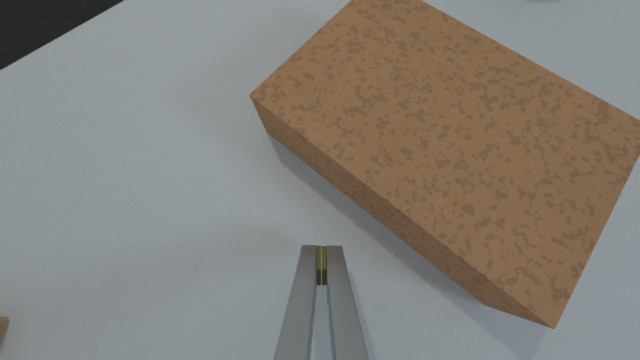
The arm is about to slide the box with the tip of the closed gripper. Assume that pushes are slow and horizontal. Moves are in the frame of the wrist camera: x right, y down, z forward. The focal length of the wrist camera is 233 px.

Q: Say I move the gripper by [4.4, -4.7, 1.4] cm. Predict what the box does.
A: It slides along with almost no turn.
